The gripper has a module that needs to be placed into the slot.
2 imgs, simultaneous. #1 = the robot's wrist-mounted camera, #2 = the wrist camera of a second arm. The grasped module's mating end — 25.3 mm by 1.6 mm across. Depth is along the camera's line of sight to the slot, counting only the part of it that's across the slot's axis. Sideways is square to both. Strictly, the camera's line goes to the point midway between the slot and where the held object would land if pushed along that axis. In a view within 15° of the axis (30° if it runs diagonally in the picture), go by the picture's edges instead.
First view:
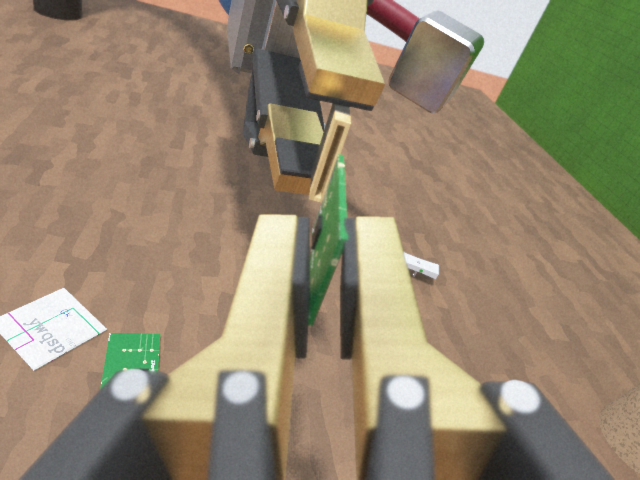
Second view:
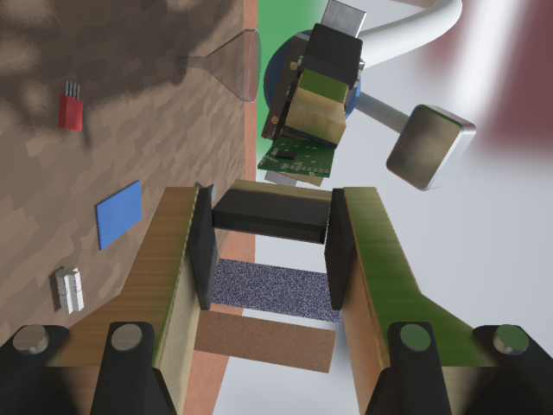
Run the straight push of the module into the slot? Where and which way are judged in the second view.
Yes. It's lined up and straight, so push it straight in.
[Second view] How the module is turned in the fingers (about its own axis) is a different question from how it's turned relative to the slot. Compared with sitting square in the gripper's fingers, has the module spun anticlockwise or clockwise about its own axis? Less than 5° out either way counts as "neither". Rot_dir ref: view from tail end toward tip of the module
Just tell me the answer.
clockwise
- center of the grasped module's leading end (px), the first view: (327, 194)
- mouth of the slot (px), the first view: (328, 163)
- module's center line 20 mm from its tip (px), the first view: (326, 233)
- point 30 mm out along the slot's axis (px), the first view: (327, 212)
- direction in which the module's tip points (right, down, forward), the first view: [0.04, -0.58, 0.81]
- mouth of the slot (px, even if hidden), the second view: (283, 192)
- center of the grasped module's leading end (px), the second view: (293, 171)
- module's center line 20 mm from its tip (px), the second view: (300, 154)
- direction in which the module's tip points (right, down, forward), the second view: [-0.20, 0.42, -0.88]
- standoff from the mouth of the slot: 20.3 mm
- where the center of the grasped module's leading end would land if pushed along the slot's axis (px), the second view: (282, 193)
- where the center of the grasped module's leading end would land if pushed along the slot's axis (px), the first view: (328, 163)
